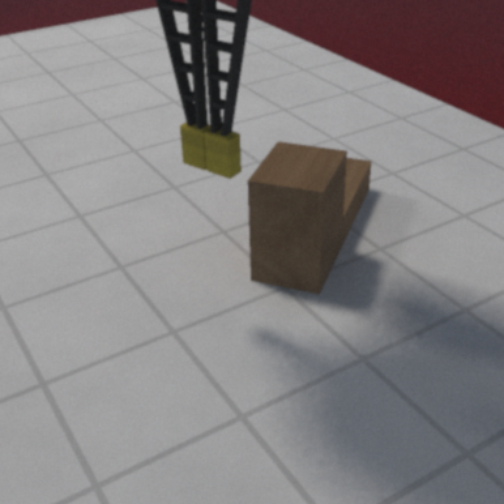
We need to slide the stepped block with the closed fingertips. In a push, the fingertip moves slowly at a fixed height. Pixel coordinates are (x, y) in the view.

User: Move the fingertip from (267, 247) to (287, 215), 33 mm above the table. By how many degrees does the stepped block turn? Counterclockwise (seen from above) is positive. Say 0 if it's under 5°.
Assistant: 0
